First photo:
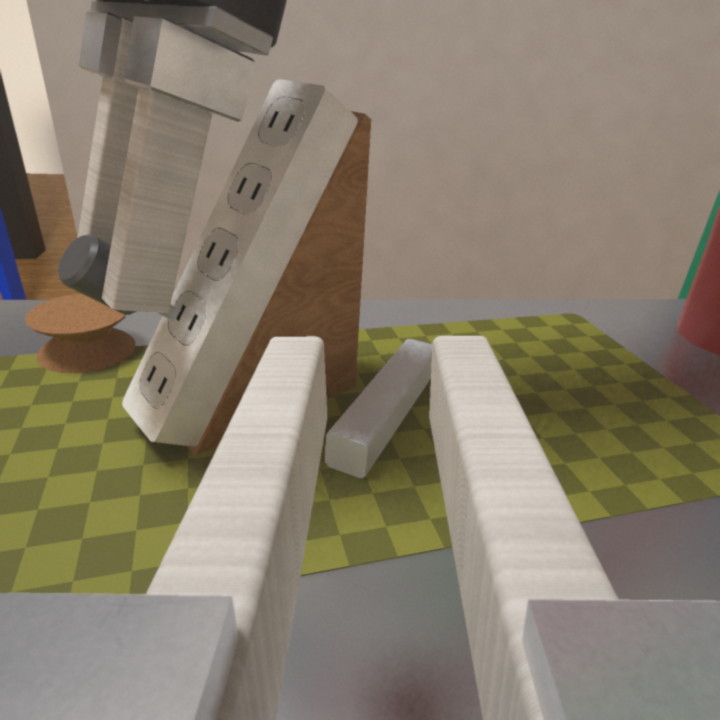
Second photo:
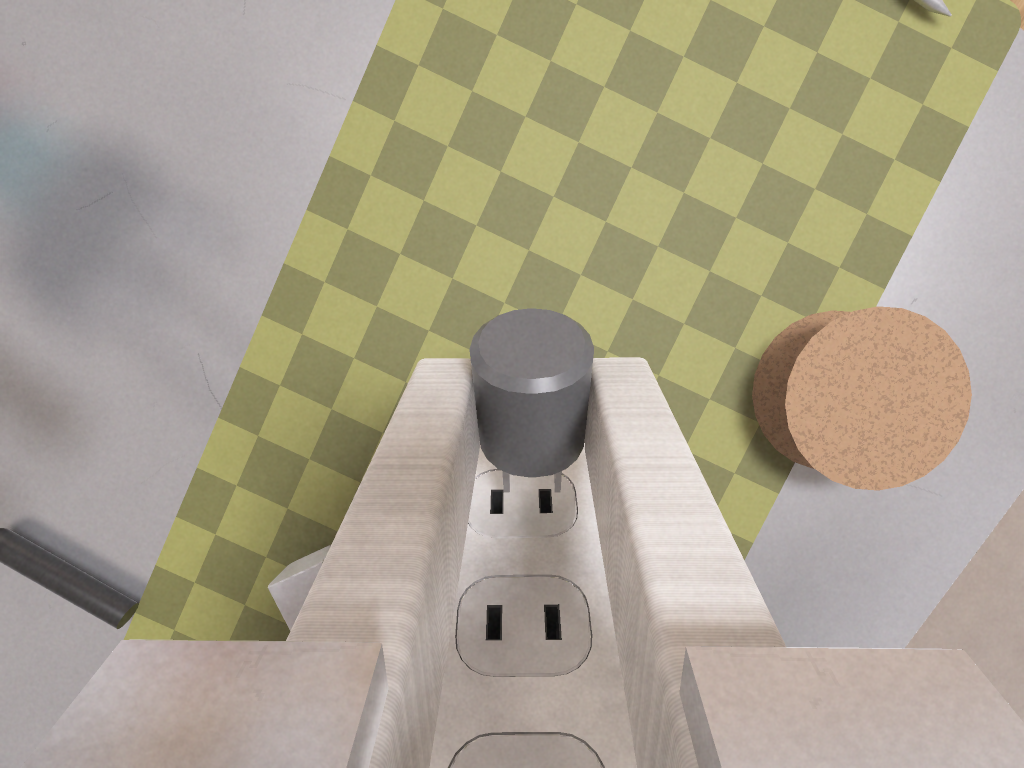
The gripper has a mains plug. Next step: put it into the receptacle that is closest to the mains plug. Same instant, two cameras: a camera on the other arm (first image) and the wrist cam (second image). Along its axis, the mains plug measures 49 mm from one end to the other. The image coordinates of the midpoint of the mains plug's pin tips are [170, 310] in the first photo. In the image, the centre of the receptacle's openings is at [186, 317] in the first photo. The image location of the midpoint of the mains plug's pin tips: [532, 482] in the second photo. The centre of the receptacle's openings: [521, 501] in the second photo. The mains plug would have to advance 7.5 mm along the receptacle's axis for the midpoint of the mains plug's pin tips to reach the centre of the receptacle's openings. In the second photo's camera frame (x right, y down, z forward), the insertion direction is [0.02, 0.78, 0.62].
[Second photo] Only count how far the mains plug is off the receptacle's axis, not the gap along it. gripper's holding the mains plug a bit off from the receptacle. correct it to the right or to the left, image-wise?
to the left
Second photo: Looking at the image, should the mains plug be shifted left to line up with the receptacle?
Yes
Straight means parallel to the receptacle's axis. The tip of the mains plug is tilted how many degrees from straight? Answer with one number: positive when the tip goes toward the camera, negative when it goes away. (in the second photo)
-9°
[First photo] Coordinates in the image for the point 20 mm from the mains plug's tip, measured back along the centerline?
[135, 290]
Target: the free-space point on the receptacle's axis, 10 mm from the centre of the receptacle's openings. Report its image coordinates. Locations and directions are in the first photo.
[168, 311]
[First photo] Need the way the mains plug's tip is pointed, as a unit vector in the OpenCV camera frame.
[0.51, 0.36, 0.78]
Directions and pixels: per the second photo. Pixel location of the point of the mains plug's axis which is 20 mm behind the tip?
[531, 434]
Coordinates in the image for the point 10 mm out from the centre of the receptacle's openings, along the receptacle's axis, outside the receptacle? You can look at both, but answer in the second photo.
[520, 474]
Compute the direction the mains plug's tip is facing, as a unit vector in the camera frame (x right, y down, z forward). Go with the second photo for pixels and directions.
[0.03, 0.68, 0.74]
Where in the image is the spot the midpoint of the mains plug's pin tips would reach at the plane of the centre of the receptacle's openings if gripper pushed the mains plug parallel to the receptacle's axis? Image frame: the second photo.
[531, 501]
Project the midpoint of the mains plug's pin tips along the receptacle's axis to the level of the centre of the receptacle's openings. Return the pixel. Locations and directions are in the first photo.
[184, 314]
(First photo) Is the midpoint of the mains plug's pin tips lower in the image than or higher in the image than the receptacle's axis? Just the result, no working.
Higher
